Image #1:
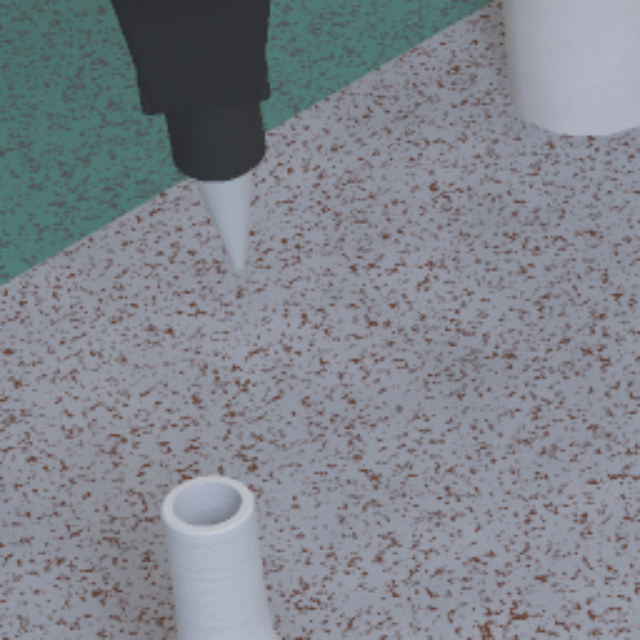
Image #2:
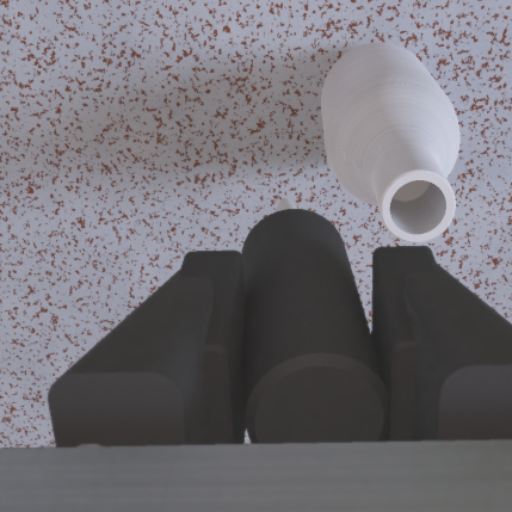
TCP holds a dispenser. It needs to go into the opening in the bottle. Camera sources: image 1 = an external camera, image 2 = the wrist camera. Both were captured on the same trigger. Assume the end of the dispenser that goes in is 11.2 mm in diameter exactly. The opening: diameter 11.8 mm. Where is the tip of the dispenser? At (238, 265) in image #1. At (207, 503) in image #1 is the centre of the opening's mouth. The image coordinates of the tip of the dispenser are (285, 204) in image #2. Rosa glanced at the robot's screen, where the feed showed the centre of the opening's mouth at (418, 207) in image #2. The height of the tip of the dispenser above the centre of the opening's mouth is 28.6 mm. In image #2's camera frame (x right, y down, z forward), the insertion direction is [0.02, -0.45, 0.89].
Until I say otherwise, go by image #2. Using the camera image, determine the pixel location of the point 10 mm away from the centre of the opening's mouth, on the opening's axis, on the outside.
(424, 223)

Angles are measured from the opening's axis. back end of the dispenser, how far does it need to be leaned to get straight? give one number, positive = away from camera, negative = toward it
-3°

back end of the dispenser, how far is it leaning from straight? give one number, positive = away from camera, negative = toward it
+3°

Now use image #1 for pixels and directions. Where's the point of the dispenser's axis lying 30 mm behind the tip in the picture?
(215, 125)

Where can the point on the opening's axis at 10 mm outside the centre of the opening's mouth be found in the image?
(200, 457)

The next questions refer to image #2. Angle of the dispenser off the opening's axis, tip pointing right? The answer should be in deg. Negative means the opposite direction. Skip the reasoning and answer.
-3

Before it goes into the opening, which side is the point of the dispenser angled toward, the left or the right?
It's angled toward the left.

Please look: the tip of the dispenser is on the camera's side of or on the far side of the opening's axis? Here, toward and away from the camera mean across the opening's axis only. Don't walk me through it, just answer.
Camera's side

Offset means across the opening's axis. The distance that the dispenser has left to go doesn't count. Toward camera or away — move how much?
15.3 mm away from the camera.

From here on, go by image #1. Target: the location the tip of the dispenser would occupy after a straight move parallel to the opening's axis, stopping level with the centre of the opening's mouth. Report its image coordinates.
(255, 399)

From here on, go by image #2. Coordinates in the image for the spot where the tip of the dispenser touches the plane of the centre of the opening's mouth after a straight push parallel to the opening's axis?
(287, 161)

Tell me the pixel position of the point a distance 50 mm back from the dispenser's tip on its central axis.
(305, 337)

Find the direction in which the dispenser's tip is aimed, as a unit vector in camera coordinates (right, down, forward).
[-0.05, -0.48, 0.88]
